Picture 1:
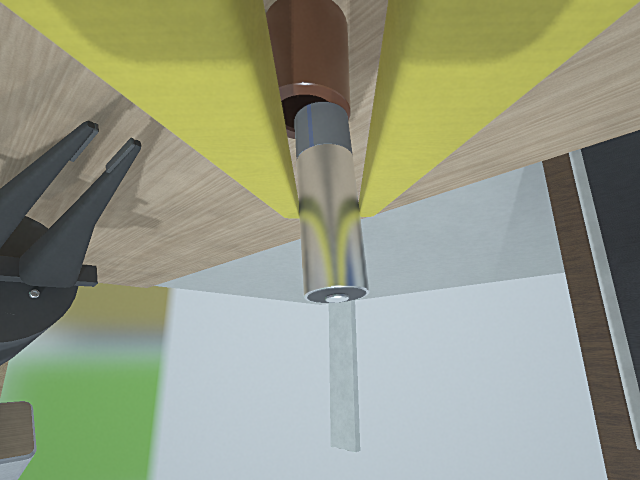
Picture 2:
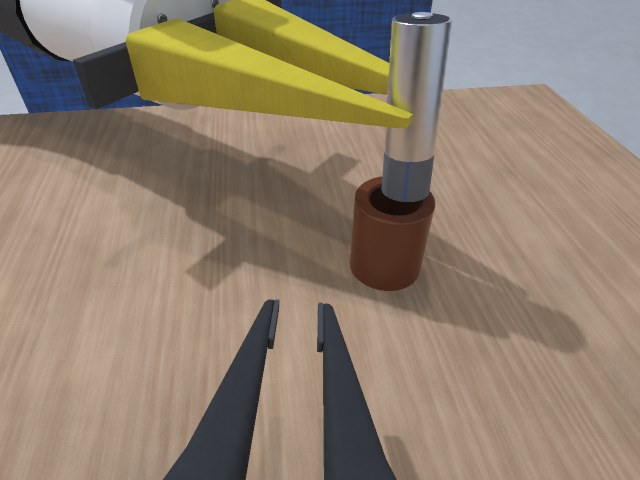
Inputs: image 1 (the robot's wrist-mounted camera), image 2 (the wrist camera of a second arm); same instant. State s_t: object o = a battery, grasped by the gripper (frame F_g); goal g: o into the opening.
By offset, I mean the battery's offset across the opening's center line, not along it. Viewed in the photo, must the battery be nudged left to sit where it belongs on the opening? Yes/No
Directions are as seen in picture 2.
Yes

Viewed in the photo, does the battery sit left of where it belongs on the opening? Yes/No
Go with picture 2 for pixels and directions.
No

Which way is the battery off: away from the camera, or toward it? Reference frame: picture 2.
away

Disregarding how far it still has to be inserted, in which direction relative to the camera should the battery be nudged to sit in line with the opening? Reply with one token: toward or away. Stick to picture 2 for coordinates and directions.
toward

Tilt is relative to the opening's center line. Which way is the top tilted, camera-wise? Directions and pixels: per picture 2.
Away from the camera.

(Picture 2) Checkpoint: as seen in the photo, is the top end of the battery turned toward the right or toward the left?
left

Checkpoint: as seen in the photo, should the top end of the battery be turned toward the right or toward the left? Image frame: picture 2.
right

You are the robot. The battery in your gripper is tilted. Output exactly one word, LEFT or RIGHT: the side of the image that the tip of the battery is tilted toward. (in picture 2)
RIGHT
